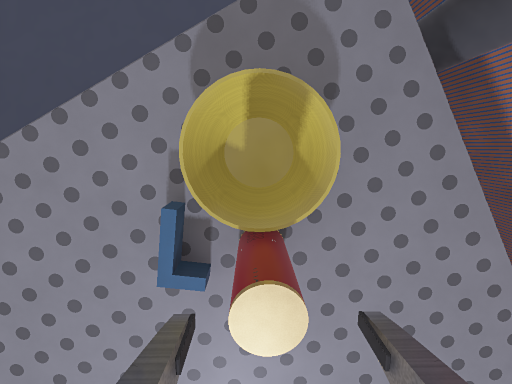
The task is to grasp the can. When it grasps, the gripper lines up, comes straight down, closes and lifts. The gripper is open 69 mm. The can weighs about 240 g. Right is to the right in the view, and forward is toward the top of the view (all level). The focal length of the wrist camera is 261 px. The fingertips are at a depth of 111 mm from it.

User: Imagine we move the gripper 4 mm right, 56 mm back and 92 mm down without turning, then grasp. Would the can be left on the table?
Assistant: No

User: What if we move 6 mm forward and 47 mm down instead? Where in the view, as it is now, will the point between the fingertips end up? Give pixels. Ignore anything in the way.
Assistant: (269, 258)

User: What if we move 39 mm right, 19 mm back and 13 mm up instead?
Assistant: (379, 382)

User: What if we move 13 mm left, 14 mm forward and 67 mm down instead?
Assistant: (247, 234)
